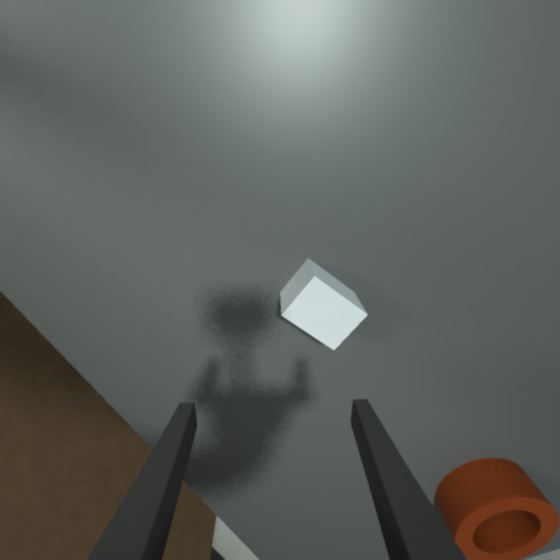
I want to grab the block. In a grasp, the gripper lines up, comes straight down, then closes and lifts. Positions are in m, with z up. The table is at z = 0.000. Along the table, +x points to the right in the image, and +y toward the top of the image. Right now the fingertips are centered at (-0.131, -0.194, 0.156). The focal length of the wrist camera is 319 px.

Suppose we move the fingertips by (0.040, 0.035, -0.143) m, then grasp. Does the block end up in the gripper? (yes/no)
no

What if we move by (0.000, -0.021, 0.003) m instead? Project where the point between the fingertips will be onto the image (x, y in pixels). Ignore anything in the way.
(274, 450)

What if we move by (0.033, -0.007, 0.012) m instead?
(347, 442)

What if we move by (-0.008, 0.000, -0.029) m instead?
(259, 373)

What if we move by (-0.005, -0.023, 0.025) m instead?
(263, 498)
